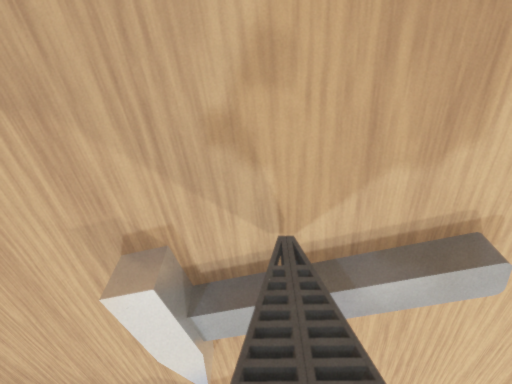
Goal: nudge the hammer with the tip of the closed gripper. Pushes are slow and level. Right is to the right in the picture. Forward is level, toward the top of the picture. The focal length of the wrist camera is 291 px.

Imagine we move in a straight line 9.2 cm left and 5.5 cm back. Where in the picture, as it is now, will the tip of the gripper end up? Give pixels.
[122, 311]

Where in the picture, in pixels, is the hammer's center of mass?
[186, 316]

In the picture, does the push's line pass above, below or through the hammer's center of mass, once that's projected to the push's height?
Above it

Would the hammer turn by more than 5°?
Yes

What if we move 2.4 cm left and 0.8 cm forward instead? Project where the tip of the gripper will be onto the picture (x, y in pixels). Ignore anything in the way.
[234, 230]

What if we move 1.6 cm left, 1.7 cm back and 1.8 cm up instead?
[252, 297]

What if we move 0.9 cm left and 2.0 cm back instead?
[265, 270]
